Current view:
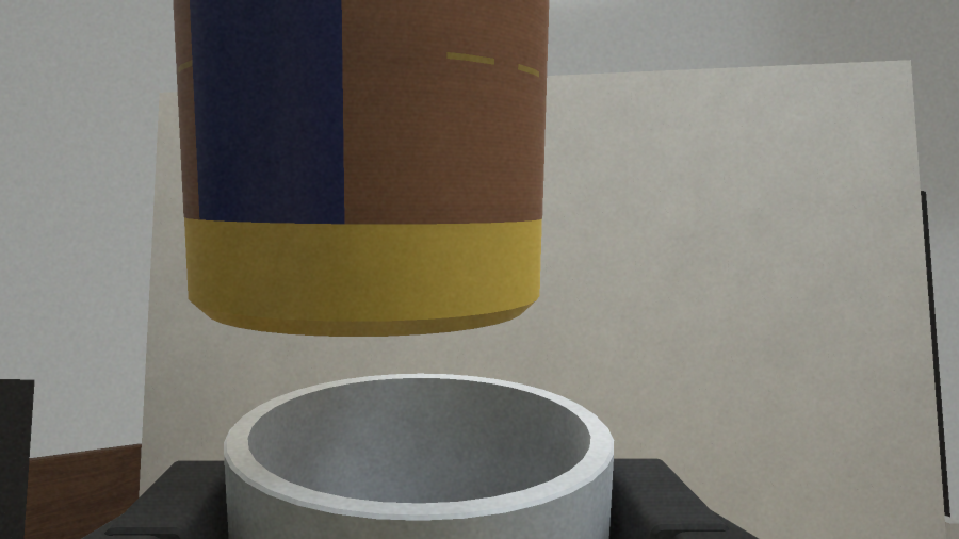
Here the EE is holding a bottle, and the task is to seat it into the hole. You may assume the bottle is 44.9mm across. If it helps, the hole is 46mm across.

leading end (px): (368, 306)
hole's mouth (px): (420, 426)
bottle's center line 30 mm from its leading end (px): (366, 70)
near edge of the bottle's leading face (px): (361, 336)
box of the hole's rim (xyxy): [248, 378, 589, 502]
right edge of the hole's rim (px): (584, 423)
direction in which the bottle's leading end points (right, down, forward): [-0.01, 0.99, 0.16]
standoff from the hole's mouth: 17 mm
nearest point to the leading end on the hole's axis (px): (420, 305)
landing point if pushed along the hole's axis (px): (369, 427)
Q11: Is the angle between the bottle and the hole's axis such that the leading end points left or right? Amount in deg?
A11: 0°
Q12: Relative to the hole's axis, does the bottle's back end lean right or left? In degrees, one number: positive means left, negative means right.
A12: 0
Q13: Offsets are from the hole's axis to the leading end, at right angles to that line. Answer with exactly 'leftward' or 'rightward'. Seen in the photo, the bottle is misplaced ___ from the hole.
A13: leftward
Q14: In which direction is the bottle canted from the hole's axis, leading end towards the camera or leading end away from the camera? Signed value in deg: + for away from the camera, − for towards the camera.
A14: -2
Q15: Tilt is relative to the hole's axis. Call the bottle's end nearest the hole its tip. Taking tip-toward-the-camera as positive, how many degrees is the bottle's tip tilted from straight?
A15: 2 degrees
